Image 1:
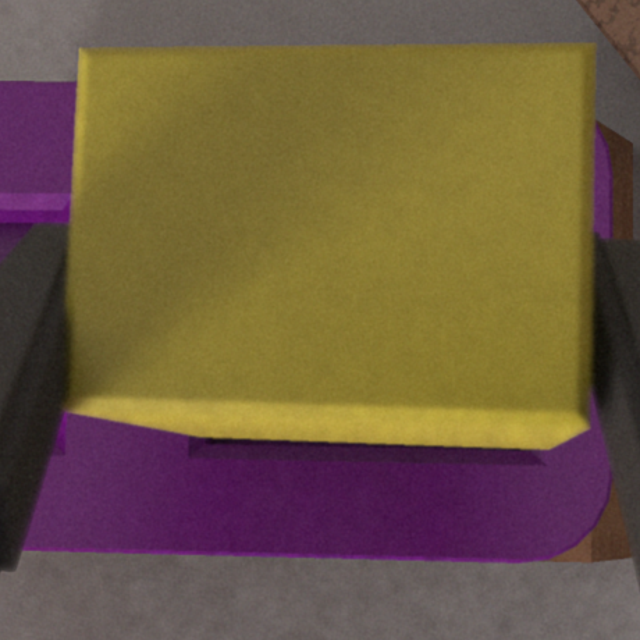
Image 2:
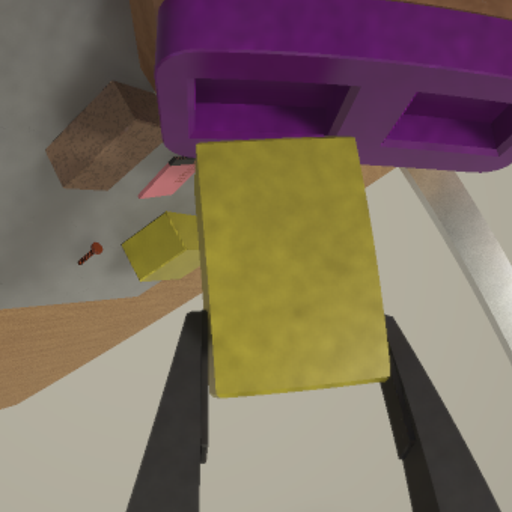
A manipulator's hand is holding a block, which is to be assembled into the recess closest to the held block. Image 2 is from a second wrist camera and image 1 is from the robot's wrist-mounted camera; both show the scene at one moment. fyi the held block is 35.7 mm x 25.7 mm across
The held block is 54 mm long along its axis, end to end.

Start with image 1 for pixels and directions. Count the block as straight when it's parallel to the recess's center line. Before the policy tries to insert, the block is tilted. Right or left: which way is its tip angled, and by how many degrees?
Right, 6 degrees
